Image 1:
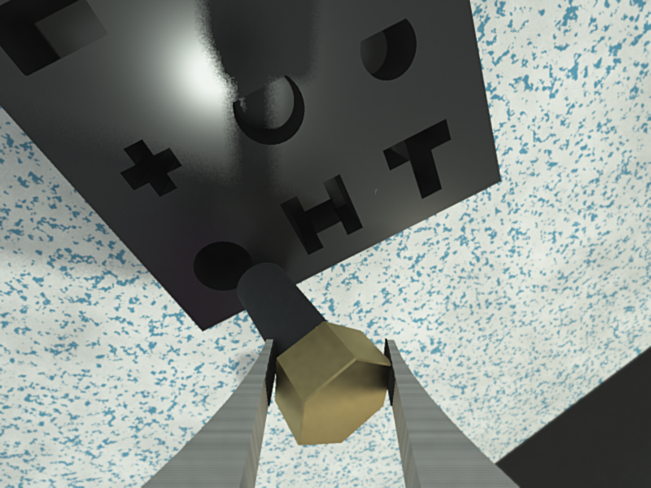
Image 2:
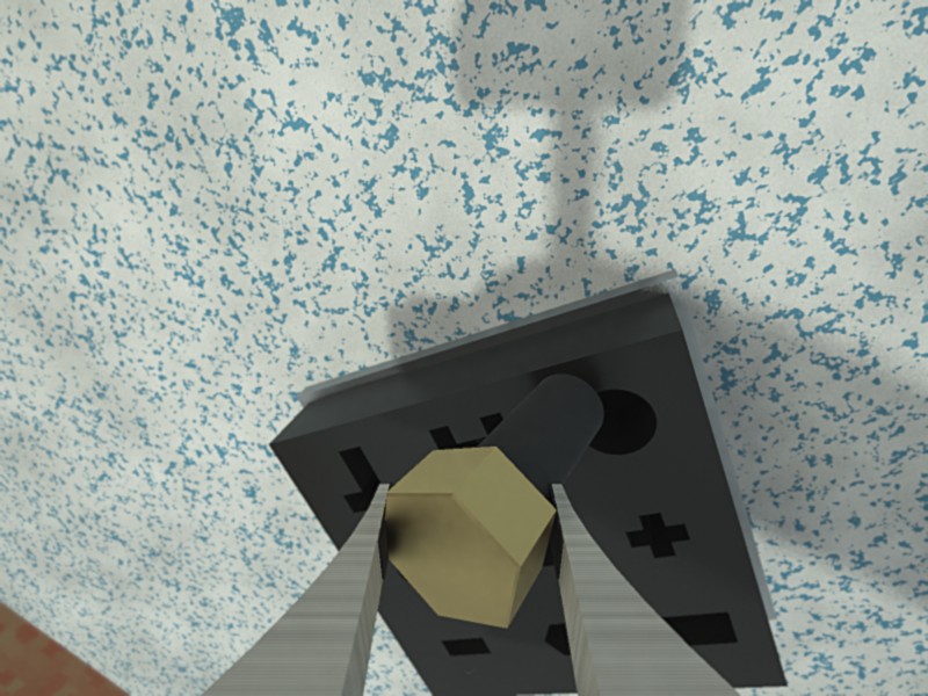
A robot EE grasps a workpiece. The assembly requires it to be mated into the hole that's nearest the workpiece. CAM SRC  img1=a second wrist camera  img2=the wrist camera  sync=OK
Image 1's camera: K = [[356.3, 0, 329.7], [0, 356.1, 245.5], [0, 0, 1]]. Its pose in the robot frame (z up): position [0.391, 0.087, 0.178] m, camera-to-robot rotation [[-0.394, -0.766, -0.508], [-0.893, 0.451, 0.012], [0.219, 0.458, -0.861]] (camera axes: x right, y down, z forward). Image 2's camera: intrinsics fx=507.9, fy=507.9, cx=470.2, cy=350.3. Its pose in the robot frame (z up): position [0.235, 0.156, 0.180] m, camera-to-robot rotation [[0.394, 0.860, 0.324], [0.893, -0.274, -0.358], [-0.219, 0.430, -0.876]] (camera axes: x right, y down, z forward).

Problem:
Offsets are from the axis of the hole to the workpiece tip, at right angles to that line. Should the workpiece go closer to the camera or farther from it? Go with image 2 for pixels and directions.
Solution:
Farther
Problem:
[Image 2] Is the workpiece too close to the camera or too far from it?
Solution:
Too close
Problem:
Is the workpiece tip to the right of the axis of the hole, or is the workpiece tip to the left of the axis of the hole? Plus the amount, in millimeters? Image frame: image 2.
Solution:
left, 14 mm
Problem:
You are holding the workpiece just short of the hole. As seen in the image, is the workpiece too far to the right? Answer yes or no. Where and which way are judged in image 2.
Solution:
No
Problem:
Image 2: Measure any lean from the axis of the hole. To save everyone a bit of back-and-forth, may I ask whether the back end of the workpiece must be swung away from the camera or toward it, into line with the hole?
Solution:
Away
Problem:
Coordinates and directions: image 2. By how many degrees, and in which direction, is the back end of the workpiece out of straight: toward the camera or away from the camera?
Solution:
3.0°, toward the camera
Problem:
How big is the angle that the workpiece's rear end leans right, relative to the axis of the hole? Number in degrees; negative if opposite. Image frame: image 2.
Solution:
-17.7
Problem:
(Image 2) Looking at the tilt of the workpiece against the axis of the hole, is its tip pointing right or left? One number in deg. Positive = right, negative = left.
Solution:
17.7
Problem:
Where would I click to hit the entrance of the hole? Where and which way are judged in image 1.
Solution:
[223, 266]
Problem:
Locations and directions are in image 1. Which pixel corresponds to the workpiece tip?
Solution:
[260, 283]
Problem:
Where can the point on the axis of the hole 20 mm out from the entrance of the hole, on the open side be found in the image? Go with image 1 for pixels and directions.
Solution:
[221, 293]
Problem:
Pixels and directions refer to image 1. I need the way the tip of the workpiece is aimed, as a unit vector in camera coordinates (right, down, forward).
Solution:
[-0.51, -0.42, 0.75]
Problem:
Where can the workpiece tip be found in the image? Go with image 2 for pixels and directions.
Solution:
[569, 404]
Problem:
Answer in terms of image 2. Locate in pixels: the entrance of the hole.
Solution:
[615, 423]
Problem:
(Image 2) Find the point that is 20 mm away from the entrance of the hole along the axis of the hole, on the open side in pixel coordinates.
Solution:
[617, 462]
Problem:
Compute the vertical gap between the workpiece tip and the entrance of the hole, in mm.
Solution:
4 mm
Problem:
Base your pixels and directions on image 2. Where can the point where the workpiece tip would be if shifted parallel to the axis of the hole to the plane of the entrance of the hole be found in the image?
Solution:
[570, 397]
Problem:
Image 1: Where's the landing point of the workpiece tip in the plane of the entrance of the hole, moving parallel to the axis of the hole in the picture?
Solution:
[260, 277]
